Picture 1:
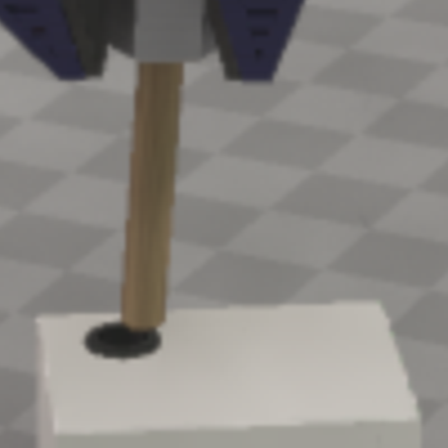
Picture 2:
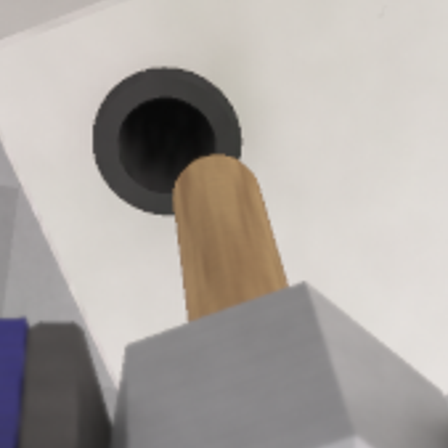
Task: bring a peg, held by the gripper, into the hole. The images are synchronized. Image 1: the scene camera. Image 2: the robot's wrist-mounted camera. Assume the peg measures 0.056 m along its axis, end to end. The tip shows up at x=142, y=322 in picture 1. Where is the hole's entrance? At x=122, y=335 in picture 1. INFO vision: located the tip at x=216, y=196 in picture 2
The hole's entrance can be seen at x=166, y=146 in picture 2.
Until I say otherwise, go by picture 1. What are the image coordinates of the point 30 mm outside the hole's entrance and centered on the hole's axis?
x=121, y=126

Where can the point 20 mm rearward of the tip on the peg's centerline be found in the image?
x=152, y=182

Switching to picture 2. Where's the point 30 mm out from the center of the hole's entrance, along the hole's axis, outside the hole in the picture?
x=150, y=310

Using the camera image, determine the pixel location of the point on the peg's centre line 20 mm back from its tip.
x=238, y=299

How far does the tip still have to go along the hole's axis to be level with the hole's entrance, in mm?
3.5 mm

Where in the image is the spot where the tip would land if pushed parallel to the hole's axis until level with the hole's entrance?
x=216, y=180

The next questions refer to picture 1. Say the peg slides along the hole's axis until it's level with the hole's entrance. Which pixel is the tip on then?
x=142, y=346

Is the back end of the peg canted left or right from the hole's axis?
Right

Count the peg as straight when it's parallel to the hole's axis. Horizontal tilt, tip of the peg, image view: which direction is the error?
Left

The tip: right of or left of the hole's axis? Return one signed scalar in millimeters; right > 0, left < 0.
2.6

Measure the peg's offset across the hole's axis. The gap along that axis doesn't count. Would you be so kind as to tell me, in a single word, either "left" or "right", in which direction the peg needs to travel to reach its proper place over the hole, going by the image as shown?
left

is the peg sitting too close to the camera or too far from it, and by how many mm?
too close to the camera, 3.3 mm

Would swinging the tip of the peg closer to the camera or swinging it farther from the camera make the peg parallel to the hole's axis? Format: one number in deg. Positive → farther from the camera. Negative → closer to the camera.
0.2

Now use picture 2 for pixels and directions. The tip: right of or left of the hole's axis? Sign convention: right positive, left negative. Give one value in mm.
3.6

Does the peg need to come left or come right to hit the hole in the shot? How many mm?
Left, 3.6 mm

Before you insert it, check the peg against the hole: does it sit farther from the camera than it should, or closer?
Farther

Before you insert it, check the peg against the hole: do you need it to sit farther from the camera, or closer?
Closer
